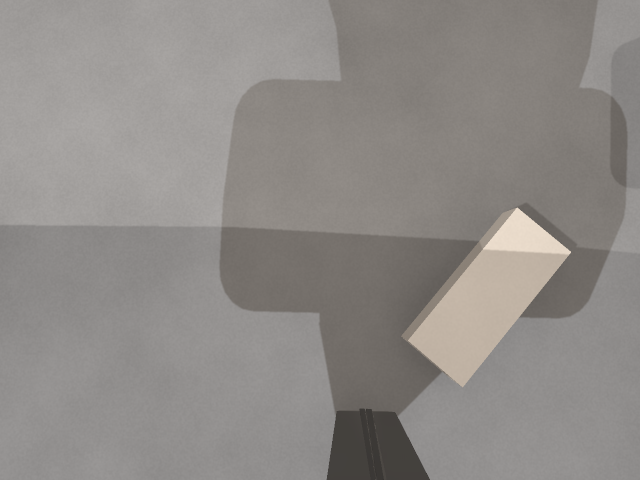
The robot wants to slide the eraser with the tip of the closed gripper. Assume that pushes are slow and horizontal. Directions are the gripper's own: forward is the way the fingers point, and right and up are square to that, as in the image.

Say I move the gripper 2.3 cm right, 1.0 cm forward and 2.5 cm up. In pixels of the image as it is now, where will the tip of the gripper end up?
[444, 329]

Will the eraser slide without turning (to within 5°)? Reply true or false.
true
